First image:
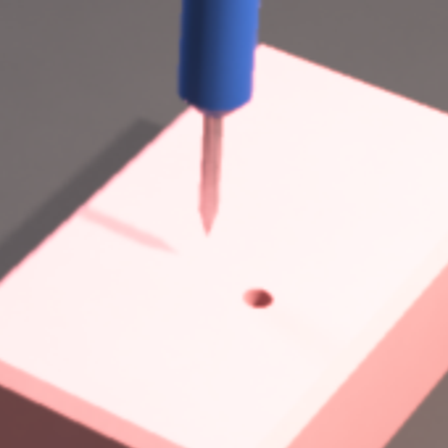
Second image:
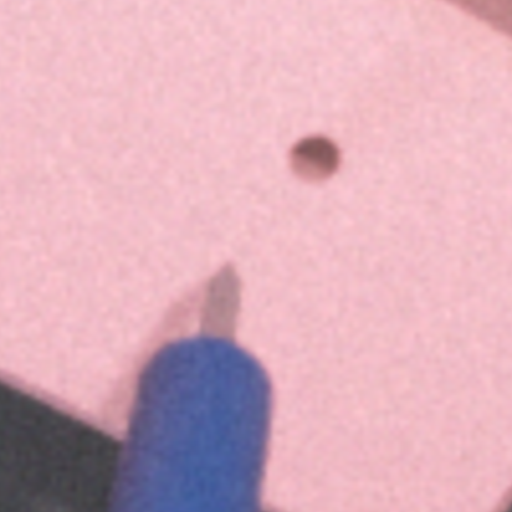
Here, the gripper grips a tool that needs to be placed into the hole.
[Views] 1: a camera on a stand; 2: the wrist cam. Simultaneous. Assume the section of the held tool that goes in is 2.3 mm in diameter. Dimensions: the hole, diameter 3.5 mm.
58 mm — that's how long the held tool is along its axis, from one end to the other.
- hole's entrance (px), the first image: [257, 298]
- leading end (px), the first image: [207, 235]
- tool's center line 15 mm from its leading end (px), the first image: [213, 118]
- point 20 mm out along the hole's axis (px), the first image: [268, 151]
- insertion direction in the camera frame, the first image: [0.01, 0.89, 0.46]
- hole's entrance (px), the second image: [314, 158]
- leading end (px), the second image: [229, 262]
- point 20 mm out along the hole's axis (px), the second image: [332, 295]
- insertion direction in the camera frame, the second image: [0.00, -0.57, 0.82]
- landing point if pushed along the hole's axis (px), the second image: [227, 237]
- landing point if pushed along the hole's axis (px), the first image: [205, 262]
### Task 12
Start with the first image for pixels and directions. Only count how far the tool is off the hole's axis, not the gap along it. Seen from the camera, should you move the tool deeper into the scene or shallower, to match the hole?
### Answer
Shallower
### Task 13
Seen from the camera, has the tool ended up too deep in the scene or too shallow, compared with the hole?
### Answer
Too deep
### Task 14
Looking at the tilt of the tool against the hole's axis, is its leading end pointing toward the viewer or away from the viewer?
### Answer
toward
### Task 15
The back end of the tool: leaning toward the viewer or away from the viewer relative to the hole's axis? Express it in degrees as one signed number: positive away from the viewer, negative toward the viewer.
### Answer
6
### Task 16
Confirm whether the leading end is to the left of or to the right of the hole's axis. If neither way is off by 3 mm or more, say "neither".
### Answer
left
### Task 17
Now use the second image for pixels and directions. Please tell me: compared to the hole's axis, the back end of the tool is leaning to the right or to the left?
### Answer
left
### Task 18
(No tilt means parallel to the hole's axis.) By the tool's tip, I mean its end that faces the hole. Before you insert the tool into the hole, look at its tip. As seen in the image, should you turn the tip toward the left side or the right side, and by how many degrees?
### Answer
The left side, 6 degrees
